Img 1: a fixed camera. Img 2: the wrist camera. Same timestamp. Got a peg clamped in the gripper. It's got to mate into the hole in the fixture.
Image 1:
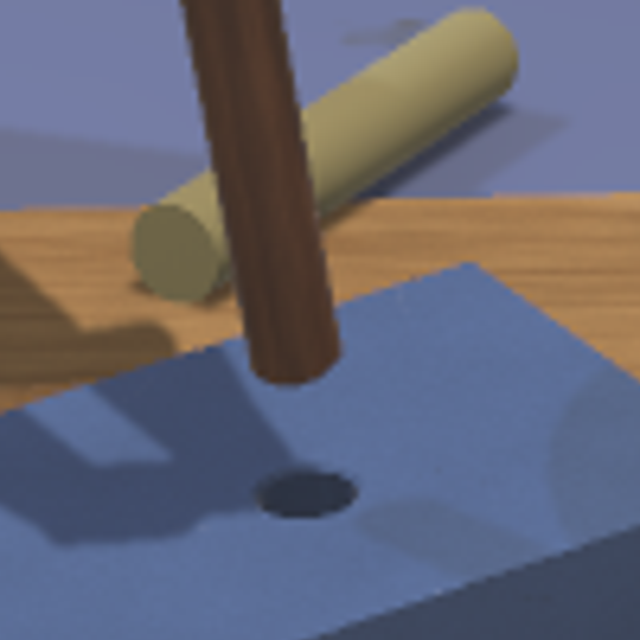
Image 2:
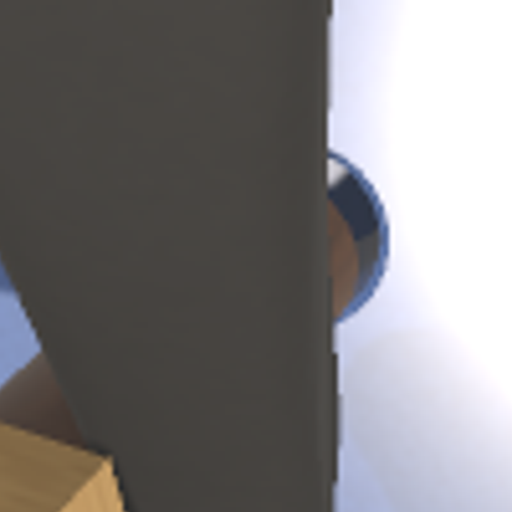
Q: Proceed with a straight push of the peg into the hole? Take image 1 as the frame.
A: No. Swing the peg's rear end 5° right and 5° to the far side, pivoting on its tip. Move the peg 0.7 mm to the near side. Then guide it straight in.
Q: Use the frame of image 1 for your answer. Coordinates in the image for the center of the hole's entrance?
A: (307, 491)
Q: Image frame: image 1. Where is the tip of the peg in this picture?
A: (297, 366)
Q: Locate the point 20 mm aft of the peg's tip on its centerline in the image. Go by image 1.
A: (260, 164)
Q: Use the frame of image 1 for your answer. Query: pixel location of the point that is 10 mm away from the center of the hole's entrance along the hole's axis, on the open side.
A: (300, 389)
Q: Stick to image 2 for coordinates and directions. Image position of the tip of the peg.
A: (276, 257)
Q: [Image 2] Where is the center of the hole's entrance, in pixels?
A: (292, 237)
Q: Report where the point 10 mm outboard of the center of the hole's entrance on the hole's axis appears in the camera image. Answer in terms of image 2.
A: (278, 265)
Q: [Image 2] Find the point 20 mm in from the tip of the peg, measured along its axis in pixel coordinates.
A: (191, 347)
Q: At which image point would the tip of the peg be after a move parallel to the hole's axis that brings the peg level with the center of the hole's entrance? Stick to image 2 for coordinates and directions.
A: (293, 224)
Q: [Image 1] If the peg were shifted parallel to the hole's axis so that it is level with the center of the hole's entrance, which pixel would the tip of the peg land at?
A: (306, 487)
